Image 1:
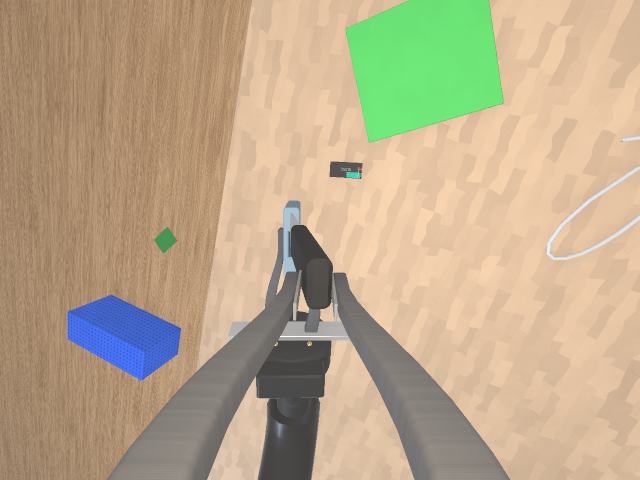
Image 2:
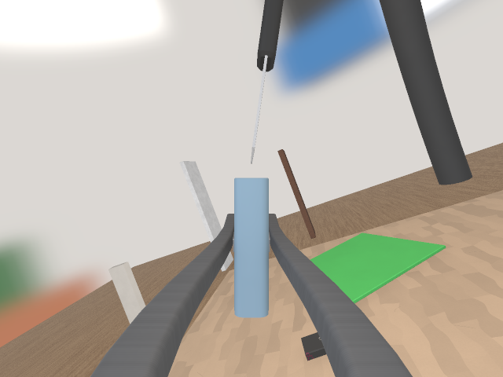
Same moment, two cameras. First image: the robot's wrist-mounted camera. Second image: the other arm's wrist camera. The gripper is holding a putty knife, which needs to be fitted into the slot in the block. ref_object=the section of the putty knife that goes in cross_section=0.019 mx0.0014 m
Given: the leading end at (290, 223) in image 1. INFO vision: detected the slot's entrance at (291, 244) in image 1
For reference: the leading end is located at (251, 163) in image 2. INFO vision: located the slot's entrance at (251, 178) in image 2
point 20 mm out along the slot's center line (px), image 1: (289, 251)
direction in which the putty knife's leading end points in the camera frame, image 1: [-0.18, -0.24, 0.95]
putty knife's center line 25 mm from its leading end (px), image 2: (257, 119)
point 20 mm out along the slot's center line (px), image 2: (251, 137)
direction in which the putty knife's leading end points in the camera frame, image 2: [-0.14, 0.99, 0.03]
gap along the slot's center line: 8.9 mm
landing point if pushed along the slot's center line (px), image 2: (251, 178)
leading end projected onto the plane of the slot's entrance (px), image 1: (291, 221)
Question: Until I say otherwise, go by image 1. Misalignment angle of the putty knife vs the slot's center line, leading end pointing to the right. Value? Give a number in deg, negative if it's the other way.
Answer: -8
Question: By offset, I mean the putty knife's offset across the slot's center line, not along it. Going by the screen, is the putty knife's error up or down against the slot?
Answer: The error is up on the screen.
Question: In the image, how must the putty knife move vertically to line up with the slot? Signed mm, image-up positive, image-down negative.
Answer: -19.1 mm
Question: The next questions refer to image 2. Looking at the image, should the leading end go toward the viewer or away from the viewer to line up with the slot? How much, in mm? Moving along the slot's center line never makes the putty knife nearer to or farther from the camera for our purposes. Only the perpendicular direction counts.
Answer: 19.1 mm toward
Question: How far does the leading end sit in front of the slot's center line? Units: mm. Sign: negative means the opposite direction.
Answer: -19.1
